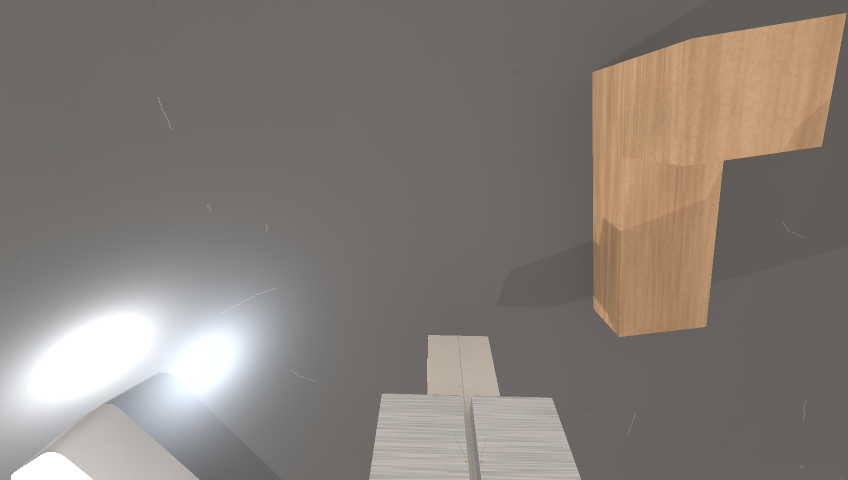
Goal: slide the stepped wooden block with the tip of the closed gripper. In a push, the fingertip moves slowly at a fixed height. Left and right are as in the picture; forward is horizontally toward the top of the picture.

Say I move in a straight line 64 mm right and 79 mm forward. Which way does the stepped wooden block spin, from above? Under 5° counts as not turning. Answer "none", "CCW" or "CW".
CW

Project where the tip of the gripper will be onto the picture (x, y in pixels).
(719, 81)
